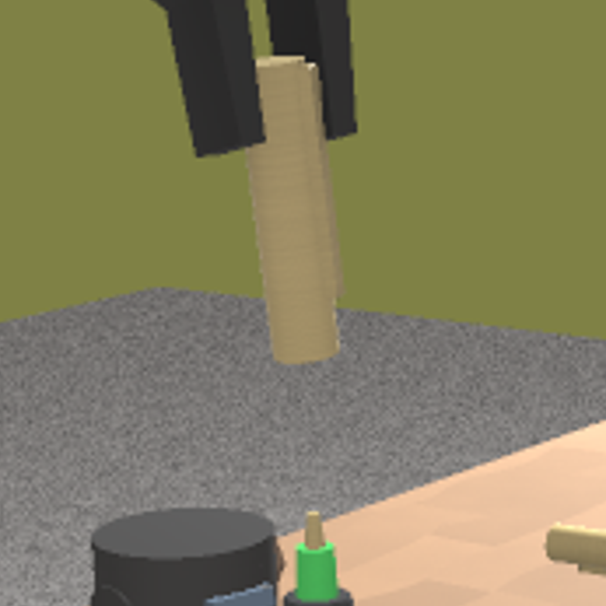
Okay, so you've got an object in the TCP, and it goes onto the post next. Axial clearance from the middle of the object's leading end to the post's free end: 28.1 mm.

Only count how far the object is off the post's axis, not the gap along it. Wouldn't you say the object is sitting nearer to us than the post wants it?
No
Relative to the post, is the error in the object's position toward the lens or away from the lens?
Away from the lens
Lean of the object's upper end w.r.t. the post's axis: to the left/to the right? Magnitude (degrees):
4.6° left
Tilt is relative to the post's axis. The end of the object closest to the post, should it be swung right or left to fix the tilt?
It should be swung left.
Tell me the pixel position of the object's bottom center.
(306, 355)
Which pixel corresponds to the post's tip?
(313, 513)
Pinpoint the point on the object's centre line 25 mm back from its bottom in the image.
(290, 229)
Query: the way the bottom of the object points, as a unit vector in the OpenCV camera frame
[0.11, 0.92, 0.38]
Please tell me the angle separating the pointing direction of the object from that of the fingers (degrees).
12.5
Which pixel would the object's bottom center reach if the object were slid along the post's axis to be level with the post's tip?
(313, 493)
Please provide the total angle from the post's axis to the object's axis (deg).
5.0
